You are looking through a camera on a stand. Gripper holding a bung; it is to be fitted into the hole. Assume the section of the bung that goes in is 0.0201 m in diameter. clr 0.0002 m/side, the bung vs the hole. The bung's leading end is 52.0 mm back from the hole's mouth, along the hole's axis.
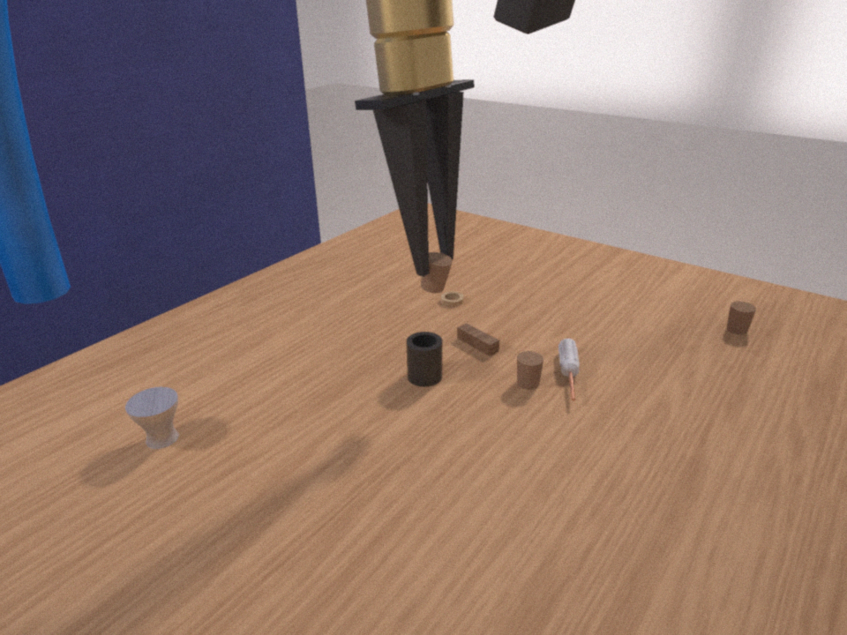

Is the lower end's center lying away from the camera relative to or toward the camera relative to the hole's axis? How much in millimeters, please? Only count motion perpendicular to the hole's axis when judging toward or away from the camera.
toward, 6.2 mm
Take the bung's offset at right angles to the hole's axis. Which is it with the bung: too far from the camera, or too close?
Too close to the camera, 6.2 mm.
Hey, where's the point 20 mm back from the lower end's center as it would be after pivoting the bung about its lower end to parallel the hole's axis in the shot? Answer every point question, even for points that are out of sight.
[431, 263]
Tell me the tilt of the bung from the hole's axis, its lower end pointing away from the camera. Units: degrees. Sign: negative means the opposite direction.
3.7
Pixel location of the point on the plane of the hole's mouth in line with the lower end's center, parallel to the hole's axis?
[432, 344]
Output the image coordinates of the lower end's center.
[432, 287]
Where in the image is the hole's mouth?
[424, 340]
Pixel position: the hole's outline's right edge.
[436, 340]
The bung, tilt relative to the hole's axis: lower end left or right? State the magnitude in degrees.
left, 11.1°
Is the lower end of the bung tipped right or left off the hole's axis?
left
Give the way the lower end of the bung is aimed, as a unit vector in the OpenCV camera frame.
[-0.18, 0.82, 0.54]
